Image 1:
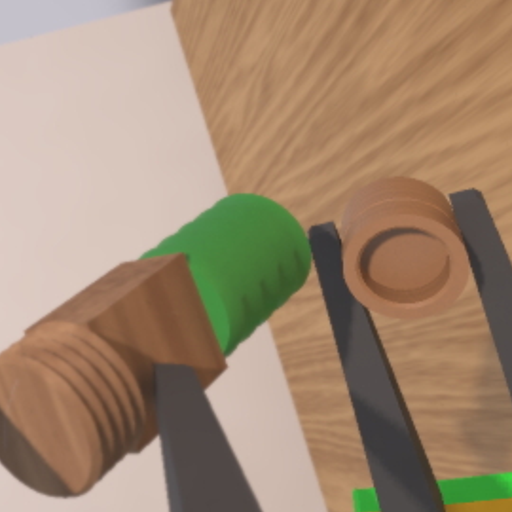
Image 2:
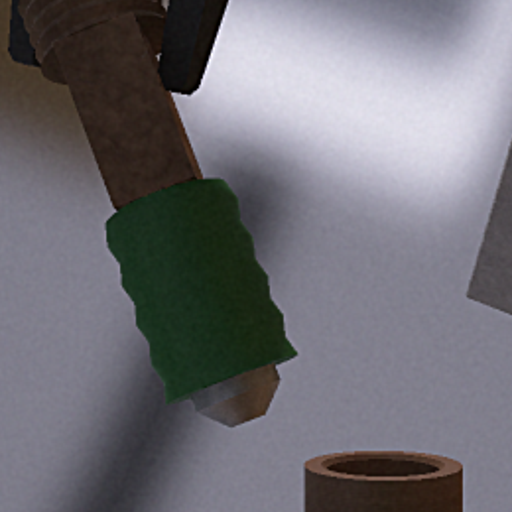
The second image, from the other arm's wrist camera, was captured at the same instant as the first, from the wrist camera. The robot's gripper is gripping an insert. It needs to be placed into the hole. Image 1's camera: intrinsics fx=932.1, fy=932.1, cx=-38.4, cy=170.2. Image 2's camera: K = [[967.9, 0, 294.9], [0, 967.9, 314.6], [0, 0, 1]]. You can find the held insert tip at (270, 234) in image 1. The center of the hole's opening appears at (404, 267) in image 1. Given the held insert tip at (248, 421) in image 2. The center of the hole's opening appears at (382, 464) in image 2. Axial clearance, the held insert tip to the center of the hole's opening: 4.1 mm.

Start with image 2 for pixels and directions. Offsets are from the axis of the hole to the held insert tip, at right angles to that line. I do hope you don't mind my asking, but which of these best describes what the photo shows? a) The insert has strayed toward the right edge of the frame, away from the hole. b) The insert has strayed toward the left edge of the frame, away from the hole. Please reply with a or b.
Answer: b

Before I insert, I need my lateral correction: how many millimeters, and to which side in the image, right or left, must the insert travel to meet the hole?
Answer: 21.0 mm, right

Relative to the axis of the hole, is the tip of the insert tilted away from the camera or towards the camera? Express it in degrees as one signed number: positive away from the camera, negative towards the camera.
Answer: -7.1

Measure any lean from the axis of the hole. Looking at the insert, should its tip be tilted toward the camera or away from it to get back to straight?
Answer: away

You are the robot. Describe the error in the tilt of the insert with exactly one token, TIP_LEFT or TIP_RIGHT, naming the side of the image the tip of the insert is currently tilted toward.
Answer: TIP_RIGHT

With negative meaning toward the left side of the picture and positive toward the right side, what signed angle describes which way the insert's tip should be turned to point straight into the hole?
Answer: -20.8°

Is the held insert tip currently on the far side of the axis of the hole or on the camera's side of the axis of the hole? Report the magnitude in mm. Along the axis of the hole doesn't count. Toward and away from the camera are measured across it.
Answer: far side, 16.8 mm

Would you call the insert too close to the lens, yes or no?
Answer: No
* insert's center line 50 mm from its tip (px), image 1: (139, 341)
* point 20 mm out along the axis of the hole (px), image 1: (412, 313)
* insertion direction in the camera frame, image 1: [0.35, -0.33, 0.88]
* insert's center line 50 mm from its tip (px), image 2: (143, 145)
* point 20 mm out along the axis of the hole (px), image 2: (382, 329)
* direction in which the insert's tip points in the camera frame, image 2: [0.36, 0.93, -0.09]
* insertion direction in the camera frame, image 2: [0.01, 1.00, 0.03]
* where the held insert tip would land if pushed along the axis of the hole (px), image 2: (248, 445)
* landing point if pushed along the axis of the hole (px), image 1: (271, 227)

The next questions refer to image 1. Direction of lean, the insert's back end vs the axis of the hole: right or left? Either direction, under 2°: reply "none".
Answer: left

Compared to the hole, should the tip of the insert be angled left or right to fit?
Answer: Left.

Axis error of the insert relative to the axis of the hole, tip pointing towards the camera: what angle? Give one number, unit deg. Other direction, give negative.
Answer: 0.7
